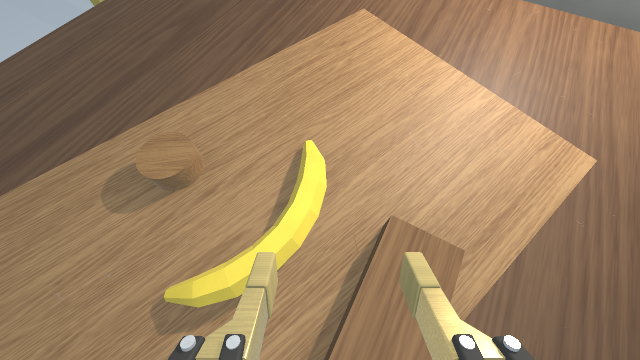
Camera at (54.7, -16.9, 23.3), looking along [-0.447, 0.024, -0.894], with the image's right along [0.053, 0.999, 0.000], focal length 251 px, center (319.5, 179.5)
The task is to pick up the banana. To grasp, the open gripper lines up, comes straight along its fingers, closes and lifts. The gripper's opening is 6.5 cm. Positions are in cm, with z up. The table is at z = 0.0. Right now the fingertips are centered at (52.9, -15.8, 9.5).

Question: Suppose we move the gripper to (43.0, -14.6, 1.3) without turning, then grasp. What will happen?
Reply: A finger hits the banana on the way in.

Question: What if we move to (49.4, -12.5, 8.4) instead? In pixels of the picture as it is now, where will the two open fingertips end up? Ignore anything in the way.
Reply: (334, 208) and (437, 208)

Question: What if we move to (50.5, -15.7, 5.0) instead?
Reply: (289, 240) and (378, 240)

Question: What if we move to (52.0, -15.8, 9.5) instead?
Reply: (277, 248) and (397, 248)

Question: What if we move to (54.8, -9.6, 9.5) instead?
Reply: (402, 300) and (533, 300)

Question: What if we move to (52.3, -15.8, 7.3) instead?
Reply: (282, 261) and (388, 261)

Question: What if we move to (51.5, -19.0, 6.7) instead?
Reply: (235, 252) and (335, 252)

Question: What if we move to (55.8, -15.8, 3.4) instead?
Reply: (289, 323) and (383, 323)
